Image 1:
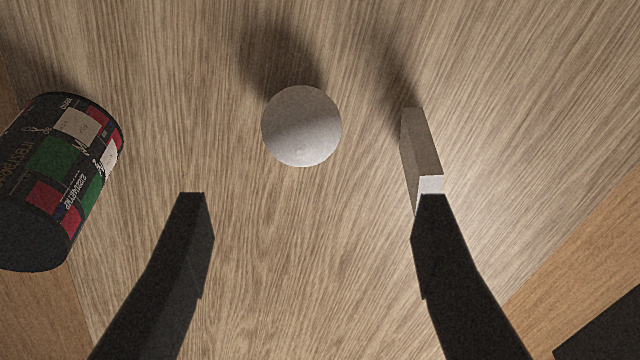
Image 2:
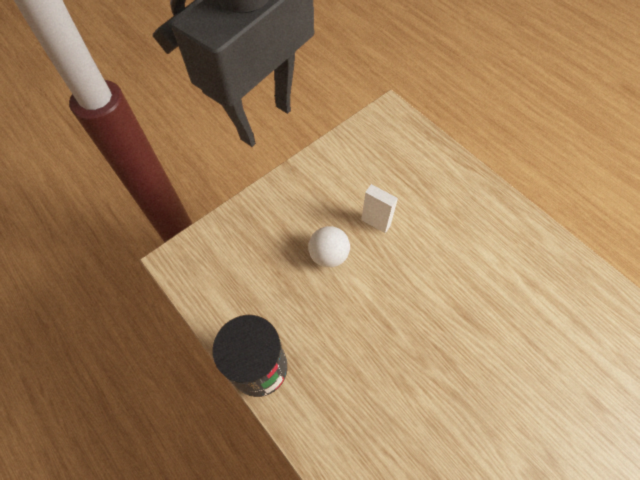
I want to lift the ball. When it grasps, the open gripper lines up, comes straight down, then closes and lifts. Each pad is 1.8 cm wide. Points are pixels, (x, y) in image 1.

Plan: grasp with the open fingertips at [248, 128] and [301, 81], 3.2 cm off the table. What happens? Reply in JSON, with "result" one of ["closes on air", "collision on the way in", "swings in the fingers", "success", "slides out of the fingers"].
{"result": "slides out of the fingers"}
